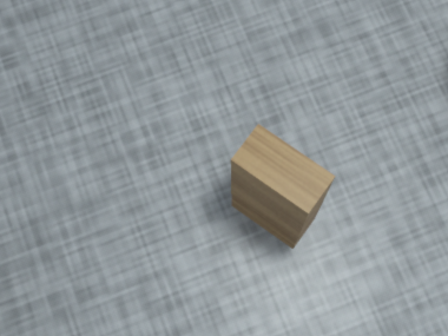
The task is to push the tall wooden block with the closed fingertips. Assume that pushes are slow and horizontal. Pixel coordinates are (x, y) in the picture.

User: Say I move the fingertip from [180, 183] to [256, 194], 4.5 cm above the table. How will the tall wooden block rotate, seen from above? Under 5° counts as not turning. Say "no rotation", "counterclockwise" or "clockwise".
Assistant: no rotation
